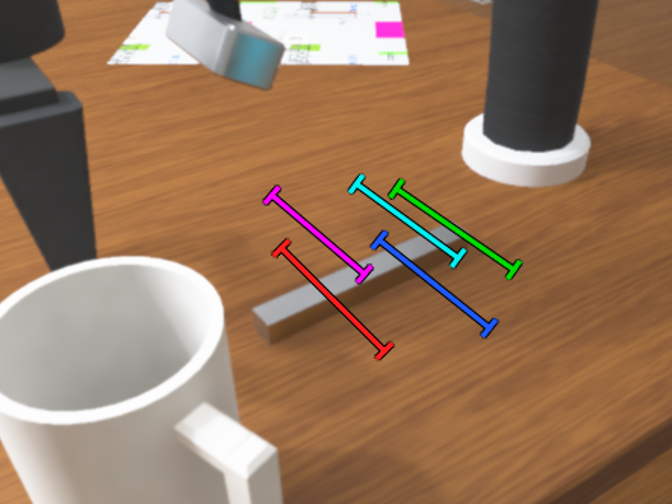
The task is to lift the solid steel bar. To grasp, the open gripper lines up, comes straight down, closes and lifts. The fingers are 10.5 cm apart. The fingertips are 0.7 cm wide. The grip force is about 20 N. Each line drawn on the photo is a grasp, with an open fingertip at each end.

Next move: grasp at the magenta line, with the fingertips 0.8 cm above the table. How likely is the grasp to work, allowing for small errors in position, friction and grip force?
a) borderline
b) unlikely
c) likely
b
